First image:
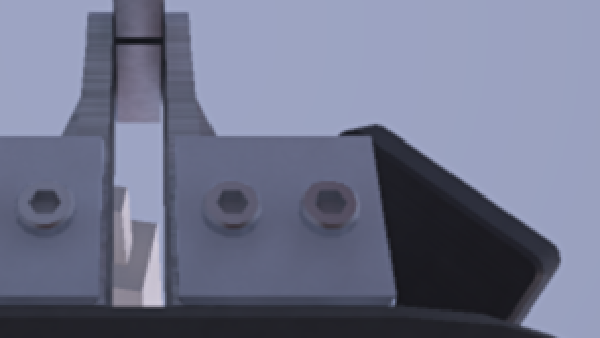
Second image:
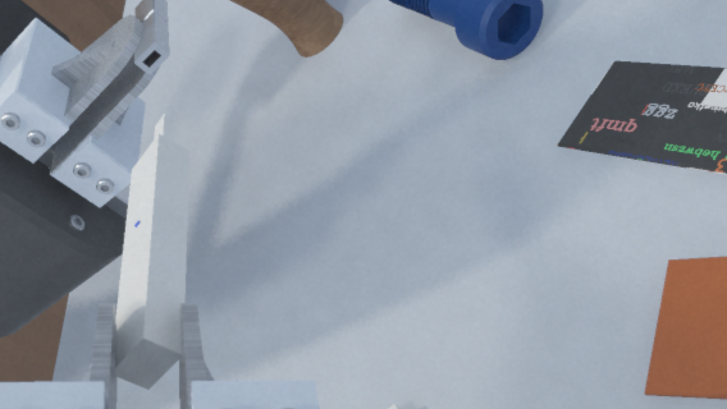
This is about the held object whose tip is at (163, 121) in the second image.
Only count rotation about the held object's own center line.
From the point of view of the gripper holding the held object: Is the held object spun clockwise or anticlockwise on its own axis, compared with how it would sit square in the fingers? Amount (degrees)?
31 deg clockwise

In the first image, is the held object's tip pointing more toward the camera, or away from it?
toward

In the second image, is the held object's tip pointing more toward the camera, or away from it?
away
